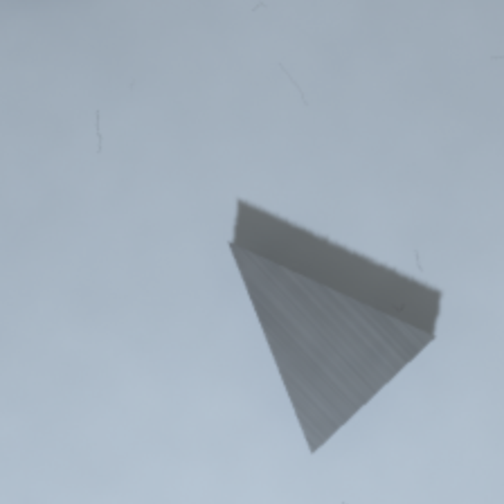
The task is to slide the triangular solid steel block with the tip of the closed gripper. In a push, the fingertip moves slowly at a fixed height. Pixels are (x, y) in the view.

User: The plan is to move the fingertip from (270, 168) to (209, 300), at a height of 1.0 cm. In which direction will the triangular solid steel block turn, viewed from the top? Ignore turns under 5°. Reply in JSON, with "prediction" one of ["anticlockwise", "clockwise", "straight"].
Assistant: {"prediction": "anticlockwise"}
